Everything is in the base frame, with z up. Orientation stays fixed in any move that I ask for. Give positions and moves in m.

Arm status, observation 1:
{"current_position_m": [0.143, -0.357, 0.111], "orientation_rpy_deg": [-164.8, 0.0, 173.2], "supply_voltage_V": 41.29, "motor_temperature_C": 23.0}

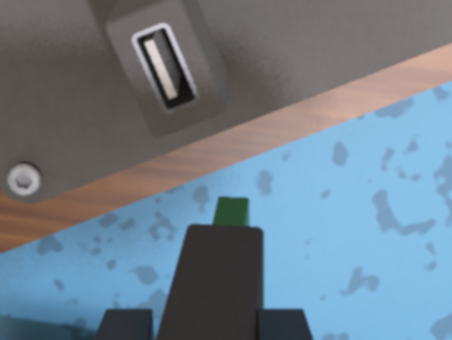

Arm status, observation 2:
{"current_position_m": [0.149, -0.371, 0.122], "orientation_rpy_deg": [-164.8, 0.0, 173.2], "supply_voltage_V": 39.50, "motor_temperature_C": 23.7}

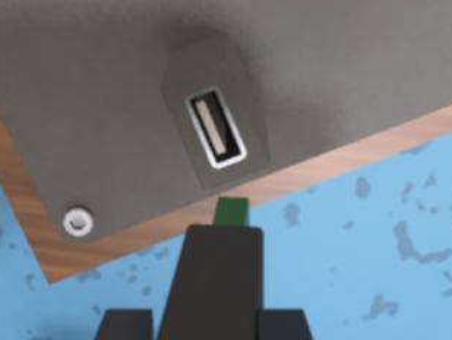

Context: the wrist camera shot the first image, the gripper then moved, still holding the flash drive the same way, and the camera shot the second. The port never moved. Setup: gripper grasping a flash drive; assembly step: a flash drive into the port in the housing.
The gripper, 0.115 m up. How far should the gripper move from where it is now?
[0.000, 0.000, 0.115]
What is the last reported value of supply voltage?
39.50 V
